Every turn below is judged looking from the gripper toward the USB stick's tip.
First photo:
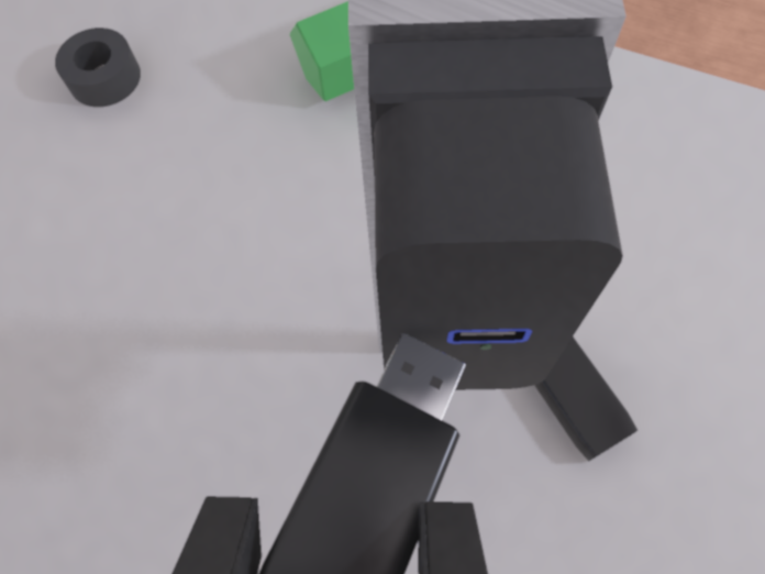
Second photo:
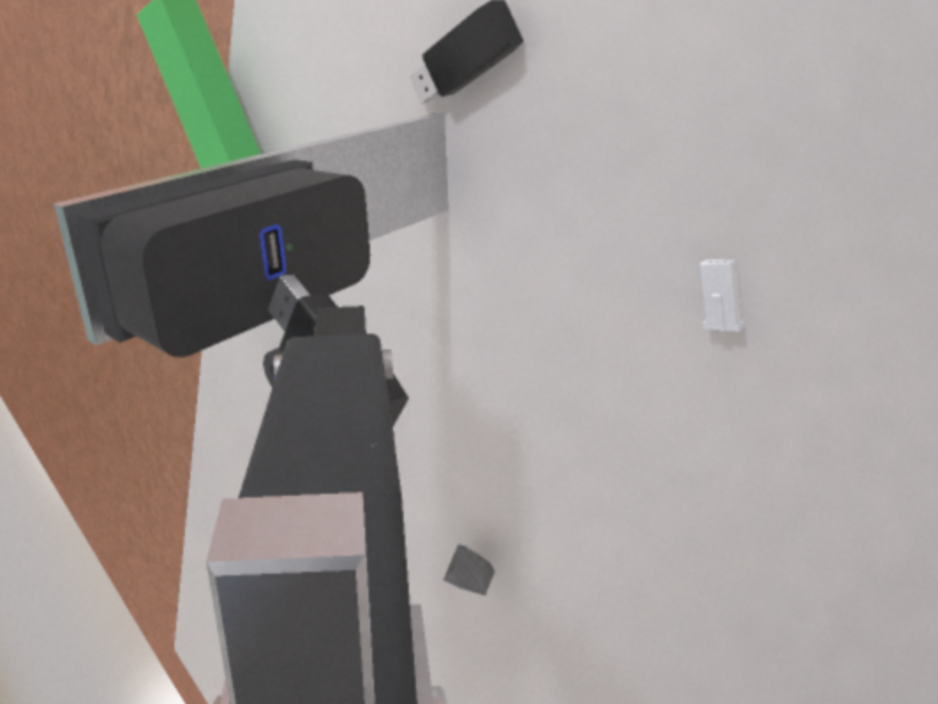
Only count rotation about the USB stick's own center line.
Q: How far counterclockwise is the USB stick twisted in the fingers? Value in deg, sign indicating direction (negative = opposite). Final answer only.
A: -12

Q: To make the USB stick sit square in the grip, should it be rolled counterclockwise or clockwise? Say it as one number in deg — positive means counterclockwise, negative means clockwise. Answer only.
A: 12
